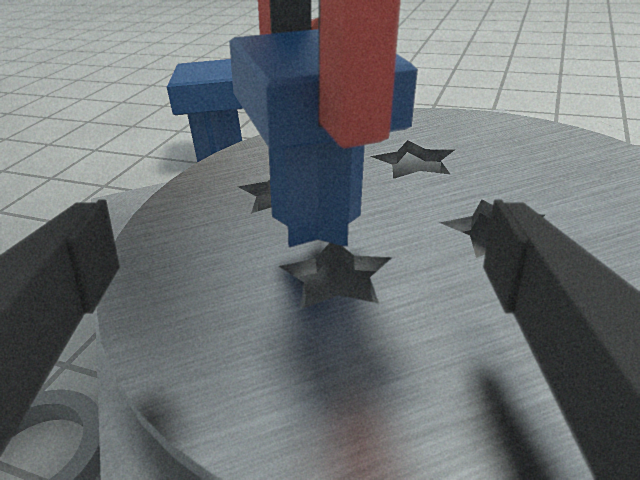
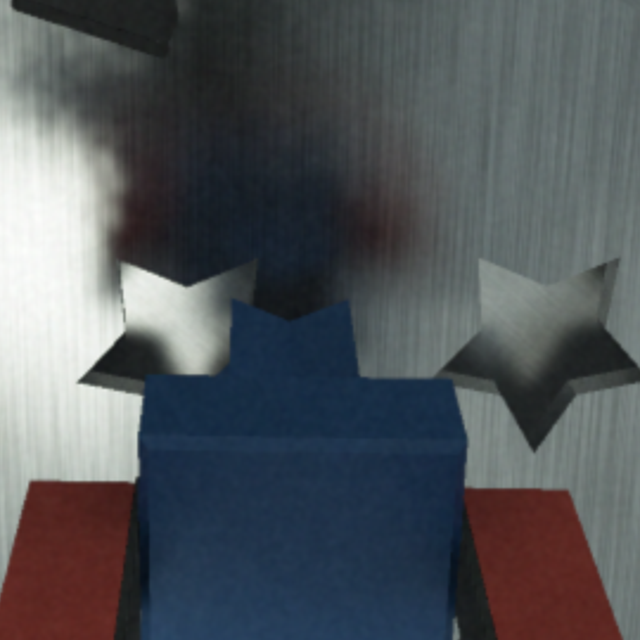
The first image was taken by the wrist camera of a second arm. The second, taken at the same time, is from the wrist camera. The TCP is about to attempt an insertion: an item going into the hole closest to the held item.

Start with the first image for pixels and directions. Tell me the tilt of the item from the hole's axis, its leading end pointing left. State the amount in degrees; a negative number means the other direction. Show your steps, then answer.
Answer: Leading end at (316, 226)
30 mm back along its center line: (317, 117)
If it were straight, that would be at (307, 116)
The difference has a component of 9.8 px right
At about 4.4 px/mm, that's 9.8 / 4.4 = 2.2 mm
Its tail end leans asin(2.2 / 30) = 4° that way, so its leading end points left
Answer: 4

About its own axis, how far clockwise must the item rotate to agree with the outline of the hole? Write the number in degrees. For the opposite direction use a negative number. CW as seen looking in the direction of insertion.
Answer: 0

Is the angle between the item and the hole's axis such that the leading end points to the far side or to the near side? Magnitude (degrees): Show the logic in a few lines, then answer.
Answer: If it were straight, the item would be seen about 57° from end-on
It's seen about 56° from end-on
Its tail end leans 57 - 56 = 1° to the near side, so its leading end points to the far side
Answer: Far side, 1°

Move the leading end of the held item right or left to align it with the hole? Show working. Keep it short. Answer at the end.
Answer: Leading end at (316, 226), hole at (336, 273)
Gap along the axis ≈ 6.2 mm
Pushed straight in, it lands at (318, 246)
Its miss has a component of 15.8 px left
Scale that way ≈ 3.92 px/mm
Offset = 15.8 / 3.92 = 4.0 mm
Answer: Right

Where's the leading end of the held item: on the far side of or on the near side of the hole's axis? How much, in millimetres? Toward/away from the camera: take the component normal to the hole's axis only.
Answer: Far side, 12.0 mm

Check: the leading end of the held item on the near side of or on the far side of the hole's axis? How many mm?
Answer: Far side, 12.0 mm
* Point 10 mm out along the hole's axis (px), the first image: (334, 239)
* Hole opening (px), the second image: (187, 349)
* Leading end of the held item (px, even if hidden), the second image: (288, 367)
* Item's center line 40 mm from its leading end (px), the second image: (297, 550)
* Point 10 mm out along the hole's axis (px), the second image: (187, 381)
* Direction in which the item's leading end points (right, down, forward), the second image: [0.04, -0.38, 0.92]
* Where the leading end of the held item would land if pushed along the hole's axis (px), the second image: (284, 347)
